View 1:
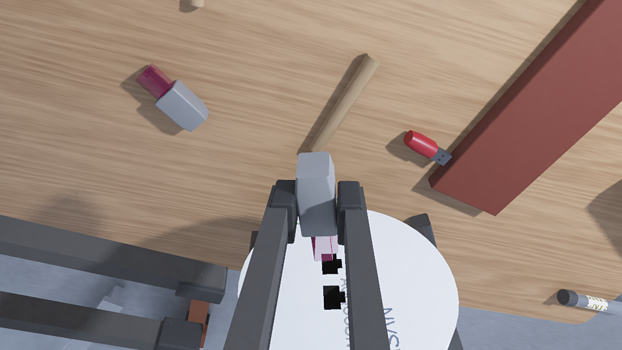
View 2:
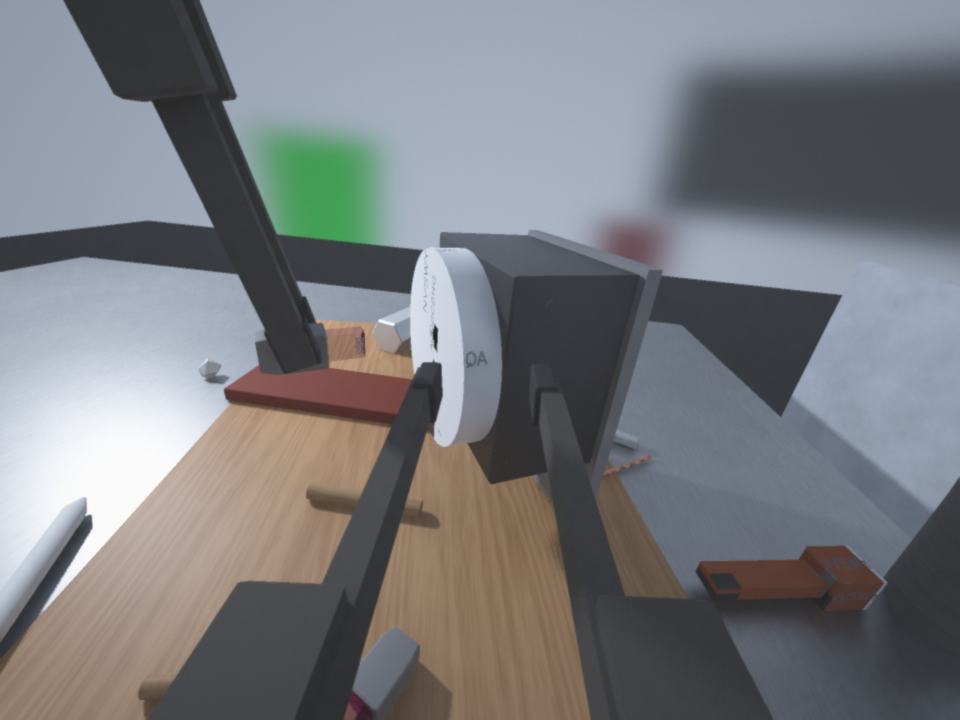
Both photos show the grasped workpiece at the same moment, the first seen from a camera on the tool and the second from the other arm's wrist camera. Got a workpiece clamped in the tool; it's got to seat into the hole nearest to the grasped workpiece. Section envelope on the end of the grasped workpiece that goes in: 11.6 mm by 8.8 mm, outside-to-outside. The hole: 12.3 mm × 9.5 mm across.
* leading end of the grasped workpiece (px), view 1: [323, 249]
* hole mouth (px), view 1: [331, 297]
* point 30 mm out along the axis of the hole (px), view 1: [333, 250]
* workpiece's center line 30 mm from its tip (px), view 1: [316, 188]
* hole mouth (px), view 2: [435, 338]
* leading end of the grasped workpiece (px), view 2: [363, 341]
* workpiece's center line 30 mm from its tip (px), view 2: [286, 349]
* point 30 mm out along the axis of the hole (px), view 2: [370, 342]
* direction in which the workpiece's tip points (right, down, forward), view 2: [0.89, -0.12, 0.44]
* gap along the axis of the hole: 33.1 mm
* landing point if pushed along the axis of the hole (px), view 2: [438, 336]
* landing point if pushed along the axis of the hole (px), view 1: [323, 301]
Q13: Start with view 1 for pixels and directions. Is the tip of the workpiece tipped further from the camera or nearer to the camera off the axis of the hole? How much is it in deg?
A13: 0 degrees
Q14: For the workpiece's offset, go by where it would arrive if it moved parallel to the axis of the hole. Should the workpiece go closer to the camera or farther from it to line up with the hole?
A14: Farther
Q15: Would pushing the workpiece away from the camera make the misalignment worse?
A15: No
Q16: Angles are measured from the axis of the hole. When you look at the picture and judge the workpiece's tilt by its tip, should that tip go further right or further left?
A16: The tip should go further left.
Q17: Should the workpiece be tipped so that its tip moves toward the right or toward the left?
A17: Its tip should move toward the left.
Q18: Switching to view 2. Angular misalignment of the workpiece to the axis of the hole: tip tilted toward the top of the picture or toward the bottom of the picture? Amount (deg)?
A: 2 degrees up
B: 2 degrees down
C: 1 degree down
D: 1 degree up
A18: A
